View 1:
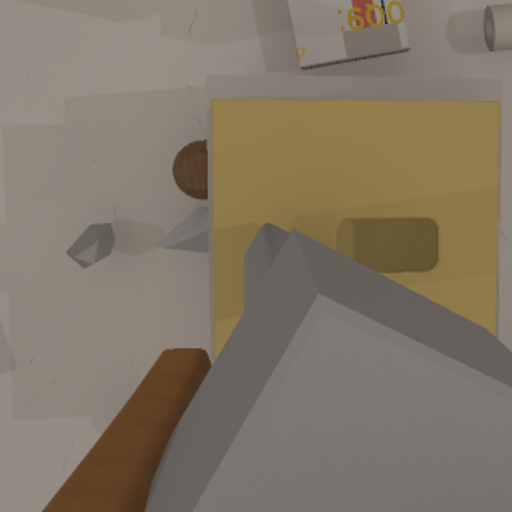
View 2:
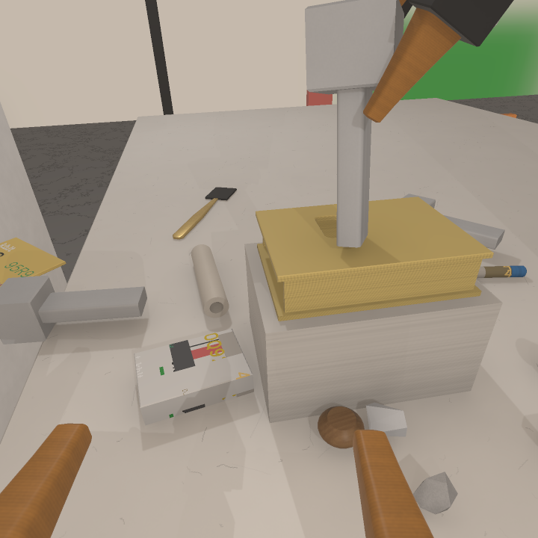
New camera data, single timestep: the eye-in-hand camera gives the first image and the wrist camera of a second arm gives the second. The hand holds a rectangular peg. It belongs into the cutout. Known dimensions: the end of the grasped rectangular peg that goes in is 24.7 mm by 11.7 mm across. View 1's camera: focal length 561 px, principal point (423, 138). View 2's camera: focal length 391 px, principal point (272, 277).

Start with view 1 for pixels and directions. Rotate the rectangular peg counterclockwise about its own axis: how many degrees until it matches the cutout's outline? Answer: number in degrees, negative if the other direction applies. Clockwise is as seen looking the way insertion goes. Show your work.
Across its tip, its midline runs from (283, 281) to (306, 241)
Matched to the cutout, that would run from (295, 283) to (295, 239)
So it's rolled about 31° clockwise
So: 31

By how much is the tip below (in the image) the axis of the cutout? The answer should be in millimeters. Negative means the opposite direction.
2.5

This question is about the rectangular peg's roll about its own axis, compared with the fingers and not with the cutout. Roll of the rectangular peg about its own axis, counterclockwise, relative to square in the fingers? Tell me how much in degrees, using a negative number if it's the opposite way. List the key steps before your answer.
Across its tip, its midline runs from (283, 281) to (306, 241)
Square in the fingers, that would run from (295, 283) to (295, 239)
So it's rolled about 31° clockwise
So: -31

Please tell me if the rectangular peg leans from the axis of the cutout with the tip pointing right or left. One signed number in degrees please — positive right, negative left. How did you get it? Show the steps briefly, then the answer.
Tip at (295, 261)
50 mm back along its center line: (319, 334)
If it were straight, that would be at (265, 340)
The difference has a component of 53.2 px right
At about 5.78 px/mm, that's 53.2 / 5.78 = 9.2 mm
Its rear end leans asin(9.2 / 50) = 11° that way, so its tip points left
So: -11
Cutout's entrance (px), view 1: (387, 246)
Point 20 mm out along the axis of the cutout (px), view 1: (392, 267)
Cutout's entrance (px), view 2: (333, 225)
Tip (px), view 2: (352, 239)
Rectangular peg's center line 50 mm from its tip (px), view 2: (354, 135)
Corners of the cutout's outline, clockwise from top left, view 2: (313, 217), (338, 214), (354, 235), (327, 238)
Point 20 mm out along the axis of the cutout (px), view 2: (335, 191)
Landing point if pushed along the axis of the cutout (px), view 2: (352, 245)
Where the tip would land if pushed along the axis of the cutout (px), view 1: (296, 258)
